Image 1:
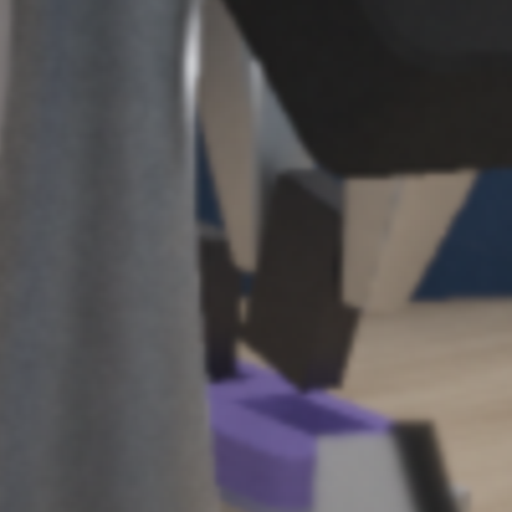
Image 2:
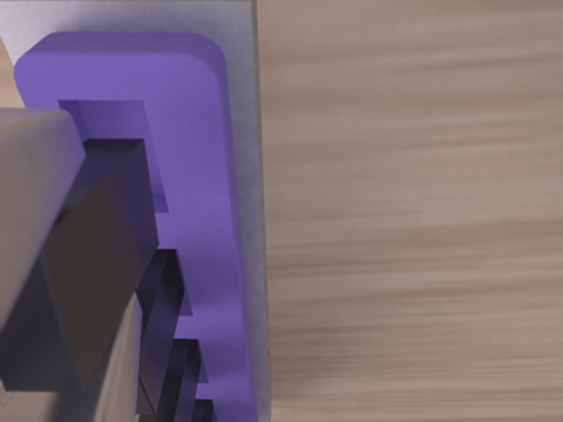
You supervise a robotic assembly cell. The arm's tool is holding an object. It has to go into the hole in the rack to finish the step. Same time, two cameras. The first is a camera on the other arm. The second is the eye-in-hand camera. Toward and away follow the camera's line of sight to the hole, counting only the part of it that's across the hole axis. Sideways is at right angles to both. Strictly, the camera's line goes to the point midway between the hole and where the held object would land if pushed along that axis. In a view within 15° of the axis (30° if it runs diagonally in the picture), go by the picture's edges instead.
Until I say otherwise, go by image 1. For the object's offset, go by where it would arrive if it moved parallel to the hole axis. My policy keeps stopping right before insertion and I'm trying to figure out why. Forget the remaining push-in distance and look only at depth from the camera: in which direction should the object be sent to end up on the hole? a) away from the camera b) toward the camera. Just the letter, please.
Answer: a

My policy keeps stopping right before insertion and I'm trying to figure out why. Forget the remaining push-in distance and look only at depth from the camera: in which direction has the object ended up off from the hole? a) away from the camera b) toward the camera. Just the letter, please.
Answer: b

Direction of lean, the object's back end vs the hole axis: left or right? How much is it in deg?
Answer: Right, 9°

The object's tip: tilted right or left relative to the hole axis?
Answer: Left

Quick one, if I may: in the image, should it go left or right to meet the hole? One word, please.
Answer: right

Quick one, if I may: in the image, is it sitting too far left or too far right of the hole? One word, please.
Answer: left

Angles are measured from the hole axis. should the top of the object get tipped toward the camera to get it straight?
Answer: no

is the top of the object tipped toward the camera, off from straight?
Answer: yes
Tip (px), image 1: x=288, y=365
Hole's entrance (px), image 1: x=303, y=414
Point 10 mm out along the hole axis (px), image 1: x=308, y=353
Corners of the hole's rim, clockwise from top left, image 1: x=227, y=400, x=292, y=392, x=380, y=428, x=315, y=437
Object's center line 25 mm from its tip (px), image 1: x=325, y=221
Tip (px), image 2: x=126, y=193
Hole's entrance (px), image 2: x=118, y=162
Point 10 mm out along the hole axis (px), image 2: x=98, y=200
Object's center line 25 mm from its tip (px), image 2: x=45, y=293
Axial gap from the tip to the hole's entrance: 8 mm
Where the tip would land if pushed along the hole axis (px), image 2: x=141, y=161
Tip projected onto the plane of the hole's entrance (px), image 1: x=284, y=416
